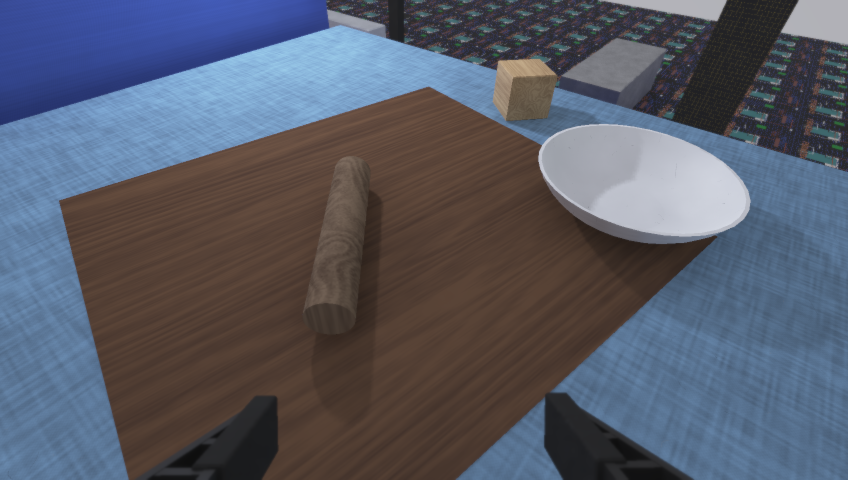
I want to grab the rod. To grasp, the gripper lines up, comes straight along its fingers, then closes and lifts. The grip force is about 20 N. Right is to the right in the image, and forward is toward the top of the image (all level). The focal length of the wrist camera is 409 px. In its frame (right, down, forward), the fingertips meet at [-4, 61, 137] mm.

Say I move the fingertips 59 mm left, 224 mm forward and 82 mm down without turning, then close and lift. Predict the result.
It's held firmly, and lifts cleanly.

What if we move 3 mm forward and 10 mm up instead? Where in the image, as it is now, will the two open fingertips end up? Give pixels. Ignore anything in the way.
[273, 402] and [549, 399]

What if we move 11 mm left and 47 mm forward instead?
[282, 309] and [495, 308]

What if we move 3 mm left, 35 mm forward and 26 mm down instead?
[305, 368] and [507, 366]

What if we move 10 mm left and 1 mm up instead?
[246, 422] and [514, 418]
